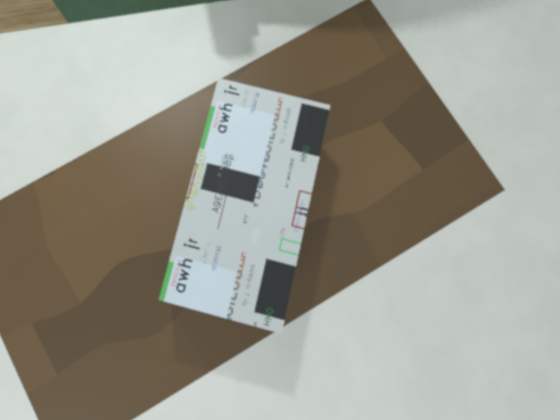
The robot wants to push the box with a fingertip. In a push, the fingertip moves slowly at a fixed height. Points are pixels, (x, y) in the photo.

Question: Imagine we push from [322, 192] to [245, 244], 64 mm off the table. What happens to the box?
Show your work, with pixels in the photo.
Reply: In the photo, it goes mostly left.
The center of mass is at [243, 201].
The push's line passes below the center of mass.
Pushing left, below the center of mass, turns it clockwise.
Answer: It slides, and turns clockwise by about 25° (seen from above).
